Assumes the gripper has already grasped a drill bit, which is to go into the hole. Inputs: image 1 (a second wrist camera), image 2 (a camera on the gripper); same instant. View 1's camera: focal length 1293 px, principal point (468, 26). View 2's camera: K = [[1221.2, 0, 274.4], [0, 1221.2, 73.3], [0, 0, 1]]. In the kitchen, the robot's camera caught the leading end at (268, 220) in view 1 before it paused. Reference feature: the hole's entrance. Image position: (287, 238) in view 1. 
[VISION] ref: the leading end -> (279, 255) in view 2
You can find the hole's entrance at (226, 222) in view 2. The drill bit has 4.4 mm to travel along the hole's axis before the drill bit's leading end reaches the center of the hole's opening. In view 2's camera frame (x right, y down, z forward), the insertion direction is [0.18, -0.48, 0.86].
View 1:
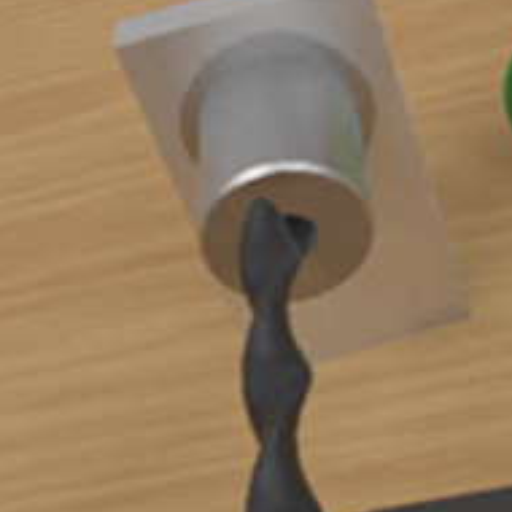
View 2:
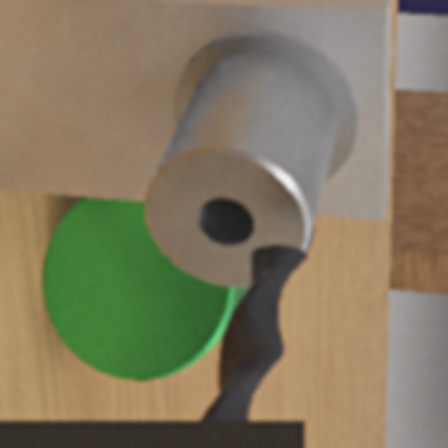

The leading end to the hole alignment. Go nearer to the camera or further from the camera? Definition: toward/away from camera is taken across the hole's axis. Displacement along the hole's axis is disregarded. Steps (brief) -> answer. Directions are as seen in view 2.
View 2: leading end at (279, 255), hole at (226, 222)
View 1: leading end at (268, 220), hole at (287, 238)
Let g be the gap along the axis, d the offset away from view 2's camera, and s the offset to the right in view 2
s ≈ 5.5 mm
In view 2 it looks 1.1 mm out along the axis: 0.61 g + 0.79 d - 0.03 s = 1.1
In view 1 it looks -1.5 mm across the axis (right is positive): 1.0 d + 0.06 s = -1.5
Solving: g = 4.4 mm, d = -1.8 mm
Answer: further
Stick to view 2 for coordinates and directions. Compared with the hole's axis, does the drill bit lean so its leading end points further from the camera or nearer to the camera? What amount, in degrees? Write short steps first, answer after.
Leading end at (279, 255)
10 mm back along its center line: (257, 329)
If it were straight, that would be at (257, 329)
The difference has a component of 0.0 px nearer to the camera
At about 9.32 px/mm, that's 0.0 / 9.32 = 0.0 mm
Its rear end leans asin(0.0 / 10) = 0° that way
Answer: 0°
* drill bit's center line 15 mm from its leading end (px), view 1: (275, 346)
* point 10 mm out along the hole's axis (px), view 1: (293, 315)
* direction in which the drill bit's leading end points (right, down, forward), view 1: [-0.17, -0.49, 0.85]
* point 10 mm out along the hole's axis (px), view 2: (200, 290)
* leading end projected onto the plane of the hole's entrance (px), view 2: (287, 226)
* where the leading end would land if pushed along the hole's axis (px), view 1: (266, 188)
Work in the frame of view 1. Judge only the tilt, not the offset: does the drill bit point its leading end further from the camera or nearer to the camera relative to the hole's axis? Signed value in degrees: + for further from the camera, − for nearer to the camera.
0
